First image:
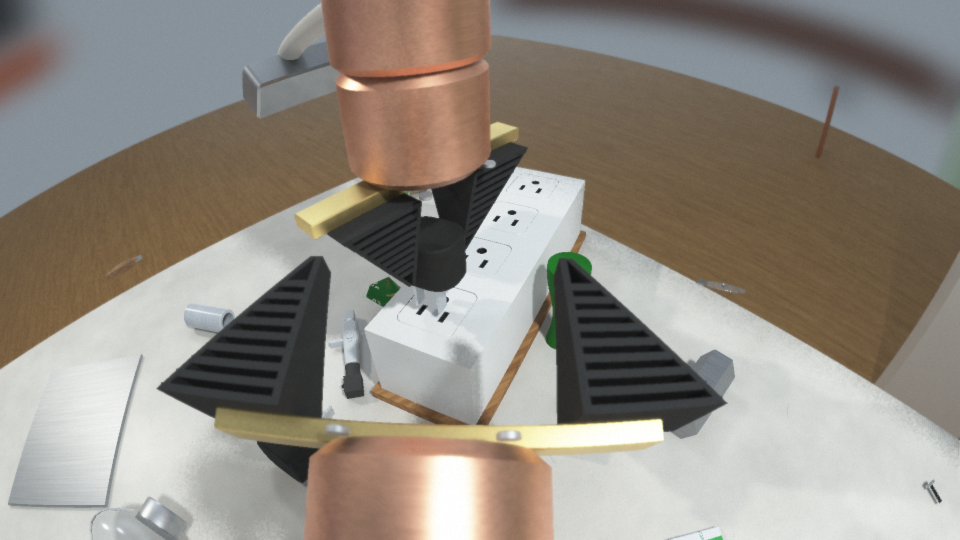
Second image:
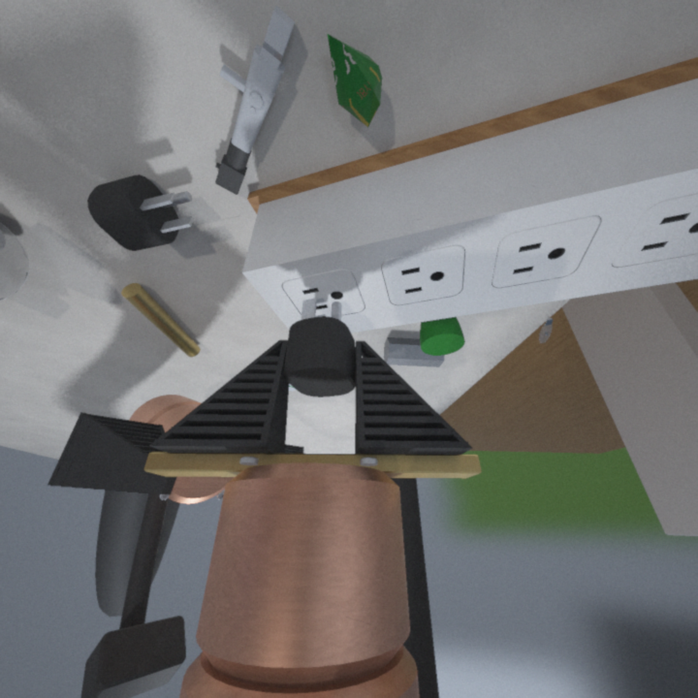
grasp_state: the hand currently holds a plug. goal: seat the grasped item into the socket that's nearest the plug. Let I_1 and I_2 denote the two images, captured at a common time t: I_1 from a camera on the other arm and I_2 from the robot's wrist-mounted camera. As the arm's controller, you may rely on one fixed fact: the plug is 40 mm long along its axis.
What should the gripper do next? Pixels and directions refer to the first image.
It's lined up and straight, so push it straight in.
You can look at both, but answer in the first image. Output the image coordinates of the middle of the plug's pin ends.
(436, 299)
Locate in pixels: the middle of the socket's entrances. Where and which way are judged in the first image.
(437, 307)
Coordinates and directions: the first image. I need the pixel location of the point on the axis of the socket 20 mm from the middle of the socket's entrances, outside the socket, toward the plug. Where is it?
(433, 276)
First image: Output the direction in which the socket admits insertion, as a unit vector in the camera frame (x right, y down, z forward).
[0.03, 0.78, 0.62]
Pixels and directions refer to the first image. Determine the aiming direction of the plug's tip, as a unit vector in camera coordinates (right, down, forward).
[0.03, 0.78, 0.62]
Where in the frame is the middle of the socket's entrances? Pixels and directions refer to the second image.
(325, 297)
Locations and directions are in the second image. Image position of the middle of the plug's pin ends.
(325, 305)
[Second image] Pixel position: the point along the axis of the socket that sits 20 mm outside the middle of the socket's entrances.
(323, 331)
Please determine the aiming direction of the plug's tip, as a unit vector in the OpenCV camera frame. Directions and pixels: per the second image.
[0.00, -0.86, 0.51]
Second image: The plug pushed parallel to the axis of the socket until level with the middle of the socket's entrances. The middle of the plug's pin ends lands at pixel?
(325, 297)
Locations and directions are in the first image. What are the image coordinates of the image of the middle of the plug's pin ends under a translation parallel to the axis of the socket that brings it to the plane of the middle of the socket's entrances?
(437, 306)
